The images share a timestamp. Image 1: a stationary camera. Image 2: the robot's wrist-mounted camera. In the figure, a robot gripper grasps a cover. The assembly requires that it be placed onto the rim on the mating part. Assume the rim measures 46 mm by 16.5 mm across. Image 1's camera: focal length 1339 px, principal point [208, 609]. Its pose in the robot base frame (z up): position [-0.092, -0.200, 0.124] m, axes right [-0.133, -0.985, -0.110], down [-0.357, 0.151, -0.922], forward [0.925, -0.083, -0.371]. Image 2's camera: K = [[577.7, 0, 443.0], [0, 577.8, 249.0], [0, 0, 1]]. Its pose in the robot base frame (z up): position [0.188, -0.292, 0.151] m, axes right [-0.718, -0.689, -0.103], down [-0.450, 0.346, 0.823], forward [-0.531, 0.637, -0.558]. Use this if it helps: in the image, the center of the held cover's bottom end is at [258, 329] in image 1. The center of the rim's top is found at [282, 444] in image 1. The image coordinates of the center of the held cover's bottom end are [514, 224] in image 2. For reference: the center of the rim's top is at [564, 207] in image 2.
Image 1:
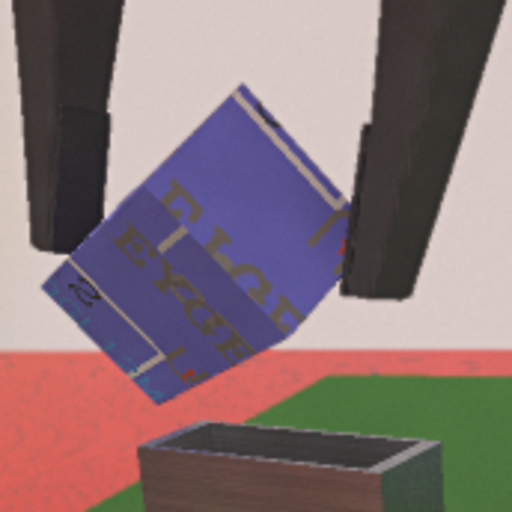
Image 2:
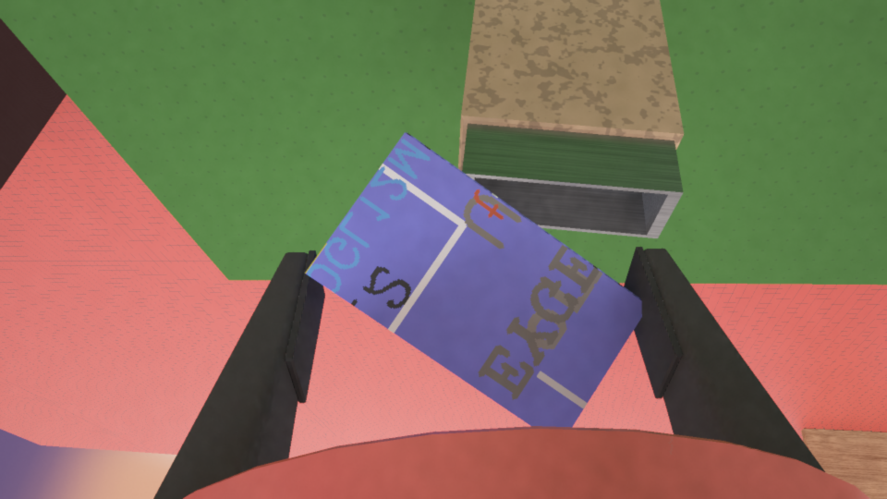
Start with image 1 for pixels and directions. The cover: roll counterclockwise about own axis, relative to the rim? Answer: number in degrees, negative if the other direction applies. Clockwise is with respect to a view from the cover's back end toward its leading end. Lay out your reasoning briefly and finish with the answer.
Across its leading end, its midline runs from [216, 376] to [298, 283]
Matched to the rim, that would run from [226, 369] to [287, 290]
So it's rolled about 18° clockwise
=> -18
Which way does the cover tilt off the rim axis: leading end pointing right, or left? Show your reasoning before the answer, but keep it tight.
Leading end at [258, 329]
20 mm back along its center line: [170, 236]
If it were straight, that would be at [245, 200]
The difference has a component of 78.4 px left
At about 6.41 px/mm, that's 78.4 / 6.41 = 12.2 mm
Its back end leans asin(12.2 / 20) = 38° that way, so its leading end points right
=> right
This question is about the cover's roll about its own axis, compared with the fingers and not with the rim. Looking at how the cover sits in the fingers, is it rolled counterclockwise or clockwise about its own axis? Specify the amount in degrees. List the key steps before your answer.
Across its leading end, its midline runs from [216, 376] to [298, 283]
Square in the fingers, that would run from [220, 373] to [293, 286]
So it's rolled about 8° clockwise
=> clockwise, 8°
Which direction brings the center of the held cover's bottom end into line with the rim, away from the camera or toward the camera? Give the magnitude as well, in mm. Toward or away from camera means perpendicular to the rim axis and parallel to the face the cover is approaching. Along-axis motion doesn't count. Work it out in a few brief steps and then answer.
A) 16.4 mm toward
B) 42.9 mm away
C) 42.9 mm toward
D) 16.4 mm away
Image 1: leading end at [258, 329], rim at [282, 444]
Image 2: leading end at [514, 224], rim at [564, 207]
Let g be the gap along the axis, d the offset away from image 1's camera, and s the offset to the right in image 1
s ≈ -2.1 mm
In image 1 it looks 18.7 mm out along the axis: 0.97 g + 0.26 d = 18.7
In image 2 it looks 3.0 mm out along the axis: 0.78 g - 0.56 d - 0.28 s = 3.0
Solving: g = 14.9 mm, d = 16.4 mm
=> A
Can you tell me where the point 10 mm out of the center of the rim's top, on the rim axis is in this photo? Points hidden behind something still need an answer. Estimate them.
[276, 380]
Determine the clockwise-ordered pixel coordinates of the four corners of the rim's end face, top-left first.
[136, 446], [201, 419], [441, 441], [380, 473]
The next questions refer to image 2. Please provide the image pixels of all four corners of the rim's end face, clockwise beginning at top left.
[461, 173], [683, 192], [657, 238], [458, 220]
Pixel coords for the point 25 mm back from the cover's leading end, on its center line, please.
[440, 334]
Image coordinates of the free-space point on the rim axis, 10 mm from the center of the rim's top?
[564, 244]
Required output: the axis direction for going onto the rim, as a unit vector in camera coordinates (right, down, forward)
[0.10, -0.82, 0.56]
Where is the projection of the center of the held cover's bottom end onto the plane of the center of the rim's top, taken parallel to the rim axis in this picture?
[516, 166]
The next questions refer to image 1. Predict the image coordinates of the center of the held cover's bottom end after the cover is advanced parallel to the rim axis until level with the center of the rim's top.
[266, 419]
